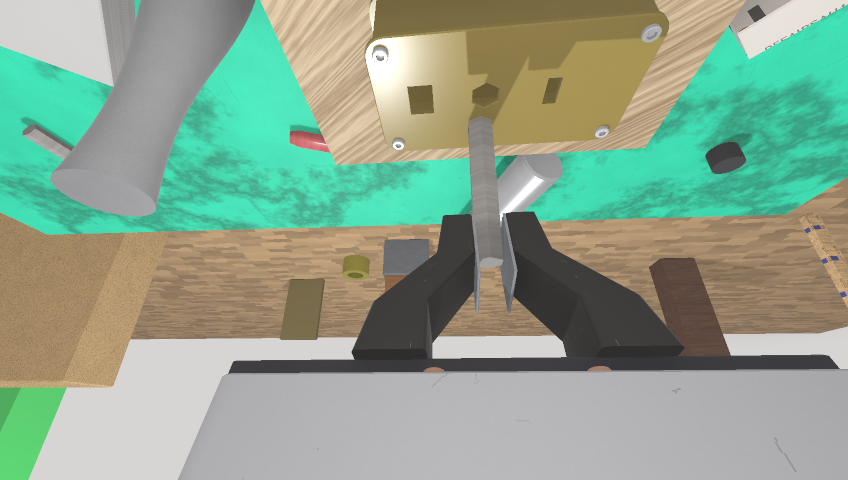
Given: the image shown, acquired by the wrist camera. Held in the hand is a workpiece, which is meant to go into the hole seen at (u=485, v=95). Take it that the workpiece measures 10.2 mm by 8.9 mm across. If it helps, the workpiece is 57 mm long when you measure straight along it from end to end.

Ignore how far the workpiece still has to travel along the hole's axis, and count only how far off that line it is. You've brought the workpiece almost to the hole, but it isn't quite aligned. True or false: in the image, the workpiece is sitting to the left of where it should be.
True

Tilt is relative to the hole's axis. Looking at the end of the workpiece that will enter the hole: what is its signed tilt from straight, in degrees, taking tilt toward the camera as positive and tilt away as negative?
3°

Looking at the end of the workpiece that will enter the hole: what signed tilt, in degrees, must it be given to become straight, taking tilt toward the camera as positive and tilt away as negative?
-3°

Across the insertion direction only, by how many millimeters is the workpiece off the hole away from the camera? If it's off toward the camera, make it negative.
+13.3 mm
